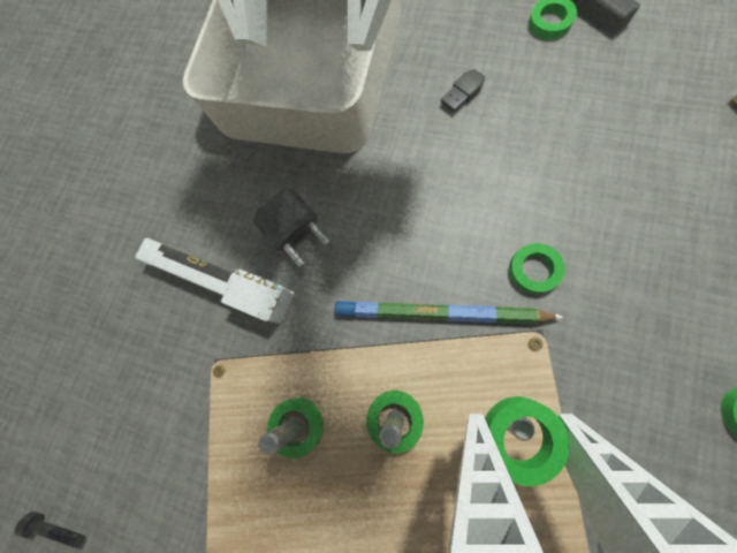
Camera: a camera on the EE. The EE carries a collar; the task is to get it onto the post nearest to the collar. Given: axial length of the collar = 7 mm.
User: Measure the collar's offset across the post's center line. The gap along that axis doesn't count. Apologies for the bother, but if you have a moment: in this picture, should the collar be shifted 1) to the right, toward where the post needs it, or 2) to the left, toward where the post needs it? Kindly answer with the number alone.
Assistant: 1
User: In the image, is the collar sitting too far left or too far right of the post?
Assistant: Left
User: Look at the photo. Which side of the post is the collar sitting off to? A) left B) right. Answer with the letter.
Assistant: A
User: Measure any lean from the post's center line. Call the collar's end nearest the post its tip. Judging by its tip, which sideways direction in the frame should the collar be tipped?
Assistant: Right
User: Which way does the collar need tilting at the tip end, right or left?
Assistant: Right
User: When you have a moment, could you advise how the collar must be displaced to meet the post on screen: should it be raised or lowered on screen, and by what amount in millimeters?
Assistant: Raised, 1 mm
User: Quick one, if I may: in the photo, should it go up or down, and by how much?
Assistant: Up, 1 mm
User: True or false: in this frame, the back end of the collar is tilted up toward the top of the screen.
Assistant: False
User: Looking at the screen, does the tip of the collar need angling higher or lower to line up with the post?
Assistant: Lower
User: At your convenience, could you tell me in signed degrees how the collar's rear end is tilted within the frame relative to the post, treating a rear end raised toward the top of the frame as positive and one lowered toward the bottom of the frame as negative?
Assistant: -5°
